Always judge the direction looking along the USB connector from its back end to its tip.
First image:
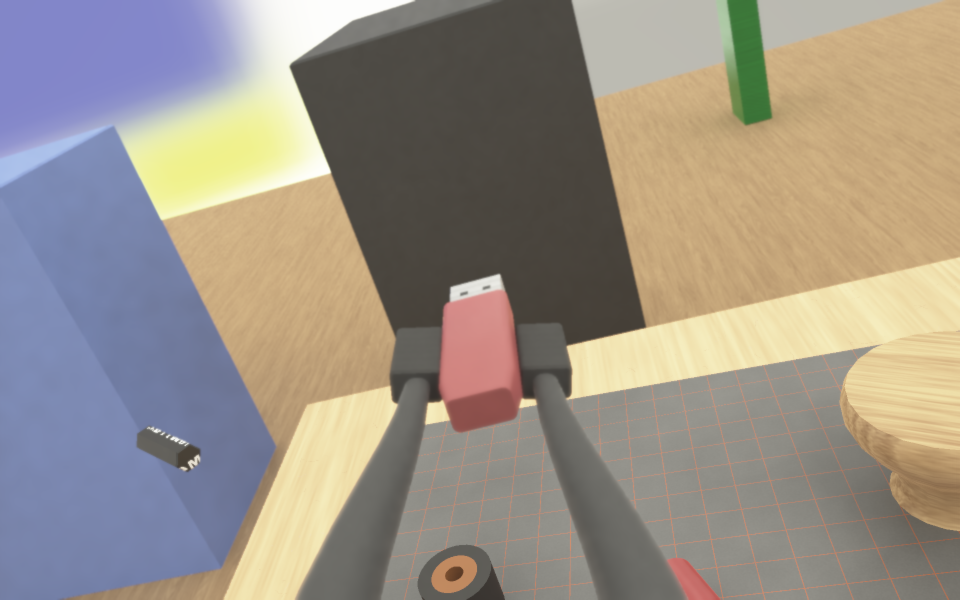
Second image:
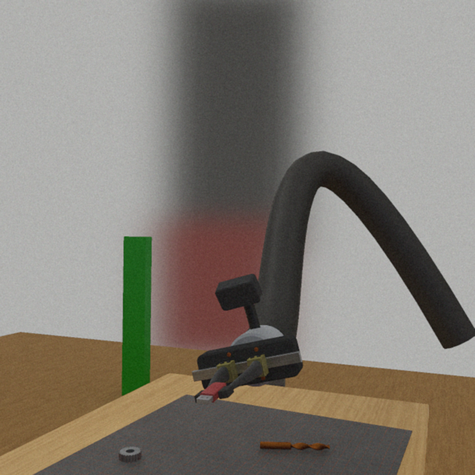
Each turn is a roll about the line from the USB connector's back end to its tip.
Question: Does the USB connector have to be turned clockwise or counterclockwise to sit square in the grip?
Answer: Clockwise
